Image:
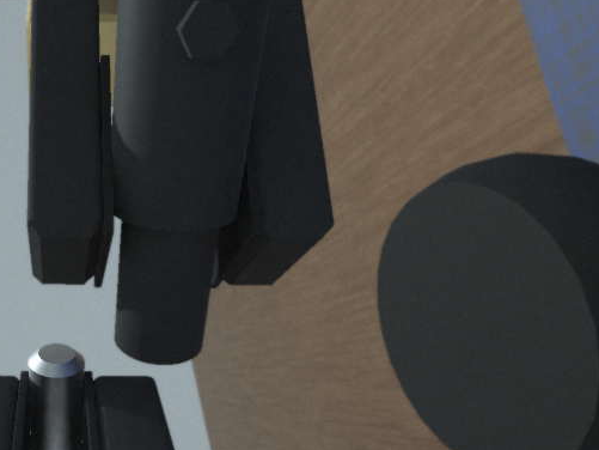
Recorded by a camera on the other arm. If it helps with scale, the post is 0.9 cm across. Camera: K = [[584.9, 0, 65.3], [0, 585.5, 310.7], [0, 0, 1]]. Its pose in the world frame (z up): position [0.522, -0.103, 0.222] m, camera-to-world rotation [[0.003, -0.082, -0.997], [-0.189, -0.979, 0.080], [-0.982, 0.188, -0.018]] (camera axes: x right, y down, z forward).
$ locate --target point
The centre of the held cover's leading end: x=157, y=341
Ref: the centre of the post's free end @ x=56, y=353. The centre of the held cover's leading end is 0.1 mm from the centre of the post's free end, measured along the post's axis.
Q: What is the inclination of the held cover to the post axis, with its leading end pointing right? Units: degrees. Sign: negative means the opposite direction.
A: 0
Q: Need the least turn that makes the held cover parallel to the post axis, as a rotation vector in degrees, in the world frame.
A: [0, 0, 0]
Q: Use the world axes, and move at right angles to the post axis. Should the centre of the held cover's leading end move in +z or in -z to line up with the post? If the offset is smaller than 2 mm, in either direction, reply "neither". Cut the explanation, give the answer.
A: +z
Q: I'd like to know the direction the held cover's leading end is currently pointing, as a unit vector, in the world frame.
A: [-0.55, -0.82, 0.17]
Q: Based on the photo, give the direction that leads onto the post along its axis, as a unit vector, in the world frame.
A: [-0.55, -0.82, 0.17]
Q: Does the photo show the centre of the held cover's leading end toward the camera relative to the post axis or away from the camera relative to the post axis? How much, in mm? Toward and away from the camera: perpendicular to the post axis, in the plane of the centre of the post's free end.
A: Away, 5.1 mm
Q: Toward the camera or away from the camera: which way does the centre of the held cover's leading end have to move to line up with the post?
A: Toward
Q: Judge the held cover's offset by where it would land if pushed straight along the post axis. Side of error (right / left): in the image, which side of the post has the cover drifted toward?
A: Right
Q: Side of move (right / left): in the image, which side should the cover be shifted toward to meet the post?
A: Left
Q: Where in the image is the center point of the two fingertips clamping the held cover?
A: x=168, y=264
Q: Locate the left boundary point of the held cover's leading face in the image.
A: x=114, y=339
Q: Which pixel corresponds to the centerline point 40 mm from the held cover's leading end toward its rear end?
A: x=184, y=82
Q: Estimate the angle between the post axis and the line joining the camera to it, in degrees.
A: 57 degrees
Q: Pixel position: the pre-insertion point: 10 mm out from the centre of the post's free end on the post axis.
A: x=57, y=297
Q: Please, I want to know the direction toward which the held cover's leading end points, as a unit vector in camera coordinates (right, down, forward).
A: [-0.01, 0.88, 0.48]
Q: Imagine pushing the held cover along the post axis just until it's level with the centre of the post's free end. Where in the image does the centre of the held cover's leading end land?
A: x=157, y=342
